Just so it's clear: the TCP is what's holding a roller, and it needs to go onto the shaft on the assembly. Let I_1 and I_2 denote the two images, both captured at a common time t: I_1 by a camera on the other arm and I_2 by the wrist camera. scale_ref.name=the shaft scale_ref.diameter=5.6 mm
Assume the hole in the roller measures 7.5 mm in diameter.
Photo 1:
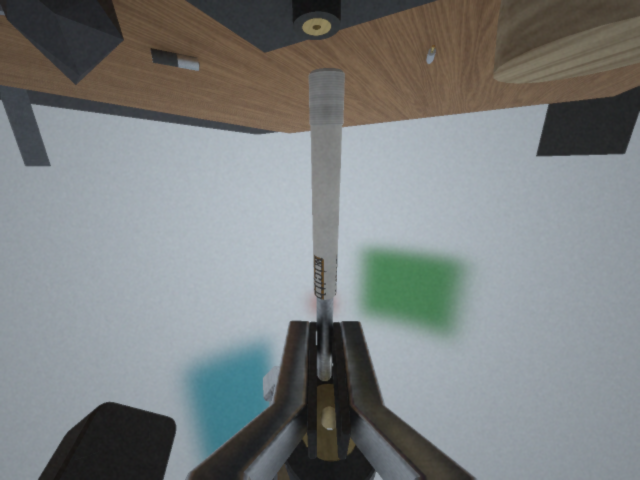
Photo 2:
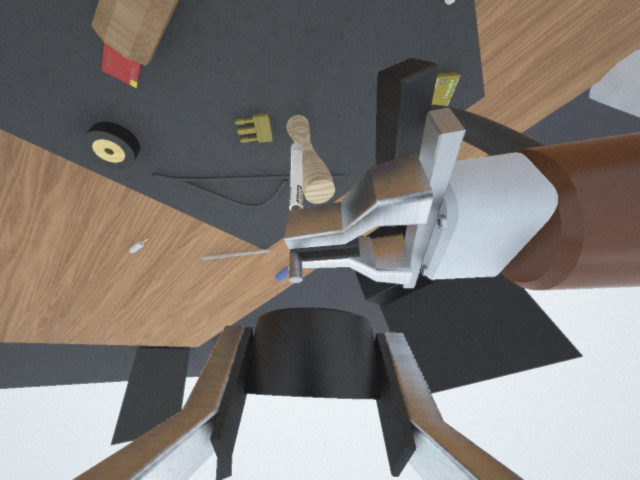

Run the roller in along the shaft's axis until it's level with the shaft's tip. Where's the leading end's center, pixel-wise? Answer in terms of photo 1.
(330, 391)

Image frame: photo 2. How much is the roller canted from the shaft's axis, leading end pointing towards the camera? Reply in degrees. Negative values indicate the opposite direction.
2

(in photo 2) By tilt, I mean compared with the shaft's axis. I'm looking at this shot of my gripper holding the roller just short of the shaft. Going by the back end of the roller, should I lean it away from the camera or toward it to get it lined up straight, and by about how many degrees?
Toward the camera, 2°

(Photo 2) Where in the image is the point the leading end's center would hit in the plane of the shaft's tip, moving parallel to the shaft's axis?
(312, 279)

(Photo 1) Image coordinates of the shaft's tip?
(324, 373)

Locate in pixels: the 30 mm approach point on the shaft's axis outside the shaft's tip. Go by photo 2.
(295, 364)

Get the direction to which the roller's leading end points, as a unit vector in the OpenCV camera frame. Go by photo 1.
[-0.04, -0.87, -0.49]

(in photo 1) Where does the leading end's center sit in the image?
(329, 417)

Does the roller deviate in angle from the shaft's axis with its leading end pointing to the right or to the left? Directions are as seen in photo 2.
right

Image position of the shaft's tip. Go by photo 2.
(295, 279)

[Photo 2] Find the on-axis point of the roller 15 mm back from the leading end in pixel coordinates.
(312, 372)

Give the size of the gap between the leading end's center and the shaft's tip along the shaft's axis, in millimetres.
17.4

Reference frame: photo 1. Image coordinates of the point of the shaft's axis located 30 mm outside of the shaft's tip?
(324, 415)

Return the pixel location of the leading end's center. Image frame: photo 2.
(313, 323)

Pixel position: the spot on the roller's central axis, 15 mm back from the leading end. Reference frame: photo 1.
(329, 433)

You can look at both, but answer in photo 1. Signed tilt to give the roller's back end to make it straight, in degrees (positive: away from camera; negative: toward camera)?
-5°

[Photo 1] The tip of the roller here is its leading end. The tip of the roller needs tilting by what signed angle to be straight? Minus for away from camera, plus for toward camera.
-5°
